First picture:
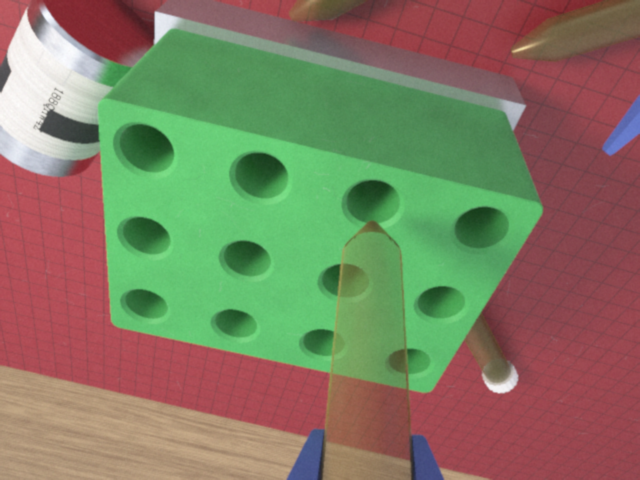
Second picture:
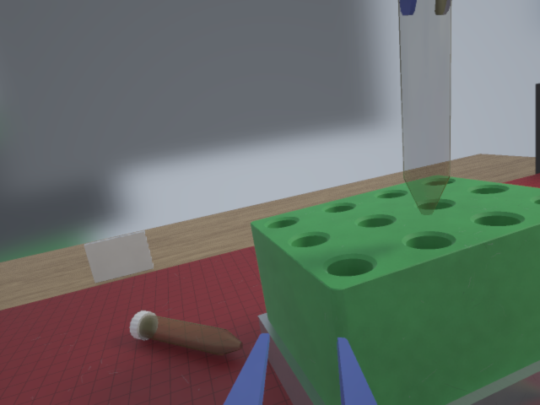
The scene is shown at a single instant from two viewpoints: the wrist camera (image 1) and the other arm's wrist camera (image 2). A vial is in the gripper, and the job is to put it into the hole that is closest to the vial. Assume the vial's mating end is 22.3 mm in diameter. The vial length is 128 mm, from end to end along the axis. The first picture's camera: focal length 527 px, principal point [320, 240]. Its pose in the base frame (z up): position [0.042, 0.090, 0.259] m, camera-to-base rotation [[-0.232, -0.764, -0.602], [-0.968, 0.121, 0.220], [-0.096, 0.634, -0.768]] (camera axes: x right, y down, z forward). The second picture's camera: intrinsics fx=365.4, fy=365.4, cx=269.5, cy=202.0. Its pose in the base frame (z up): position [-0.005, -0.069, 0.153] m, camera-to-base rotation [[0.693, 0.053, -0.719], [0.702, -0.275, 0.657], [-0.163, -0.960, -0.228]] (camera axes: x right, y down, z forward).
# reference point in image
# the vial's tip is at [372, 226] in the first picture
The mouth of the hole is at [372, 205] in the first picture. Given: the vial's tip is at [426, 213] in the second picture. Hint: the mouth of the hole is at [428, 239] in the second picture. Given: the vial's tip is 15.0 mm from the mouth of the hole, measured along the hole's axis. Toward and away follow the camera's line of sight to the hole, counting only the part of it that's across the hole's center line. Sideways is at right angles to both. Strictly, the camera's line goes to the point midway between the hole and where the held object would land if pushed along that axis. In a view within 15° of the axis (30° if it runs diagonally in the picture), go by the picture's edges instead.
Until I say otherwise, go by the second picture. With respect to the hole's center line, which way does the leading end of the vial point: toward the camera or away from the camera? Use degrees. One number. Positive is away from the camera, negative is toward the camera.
2
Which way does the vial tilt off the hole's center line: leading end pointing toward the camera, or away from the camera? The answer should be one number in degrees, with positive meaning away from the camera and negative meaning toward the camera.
2
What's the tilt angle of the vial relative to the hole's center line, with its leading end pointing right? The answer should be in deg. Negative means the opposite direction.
-3
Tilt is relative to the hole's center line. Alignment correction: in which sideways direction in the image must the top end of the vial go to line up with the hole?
Left
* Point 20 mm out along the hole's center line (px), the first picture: [372, 234]
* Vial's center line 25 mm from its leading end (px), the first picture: [371, 264]
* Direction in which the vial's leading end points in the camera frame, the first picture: [0.09, -0.58, 0.81]
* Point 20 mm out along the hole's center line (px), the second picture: [425, 204]
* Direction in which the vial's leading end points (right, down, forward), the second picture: [0.13, 0.95, 0.28]
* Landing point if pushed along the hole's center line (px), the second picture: [428, 239]
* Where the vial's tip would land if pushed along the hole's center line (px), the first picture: [373, 204]
